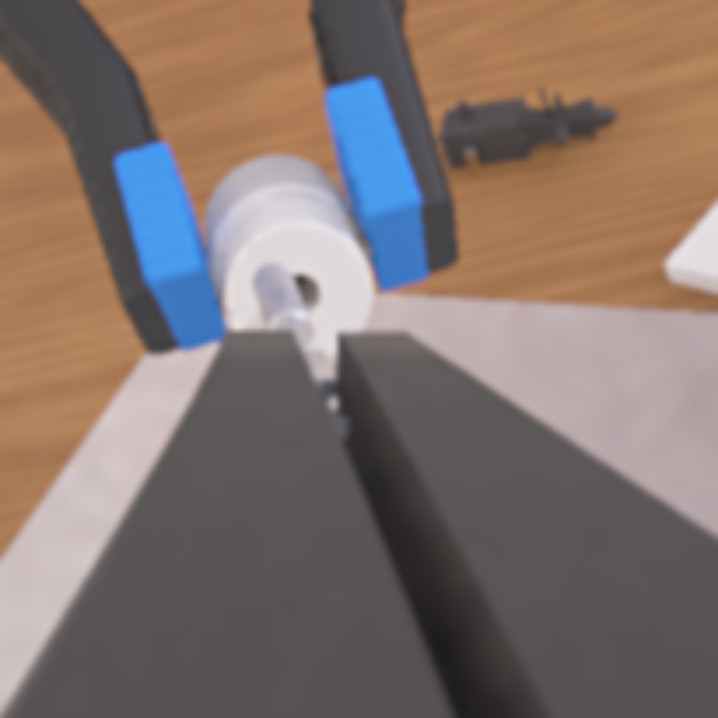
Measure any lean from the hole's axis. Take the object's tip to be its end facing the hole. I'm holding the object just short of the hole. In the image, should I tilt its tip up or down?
Up

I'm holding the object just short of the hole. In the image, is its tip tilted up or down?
Down

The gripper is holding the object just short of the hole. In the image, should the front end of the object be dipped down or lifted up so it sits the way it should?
up

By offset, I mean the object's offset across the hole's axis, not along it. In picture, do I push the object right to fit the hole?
Yes

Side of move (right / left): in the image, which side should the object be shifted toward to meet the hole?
Right

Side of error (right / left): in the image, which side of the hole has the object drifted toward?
Left

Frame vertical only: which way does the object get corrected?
Toward the bottom

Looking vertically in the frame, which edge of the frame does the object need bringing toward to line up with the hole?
The bottom edge

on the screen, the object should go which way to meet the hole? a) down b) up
a
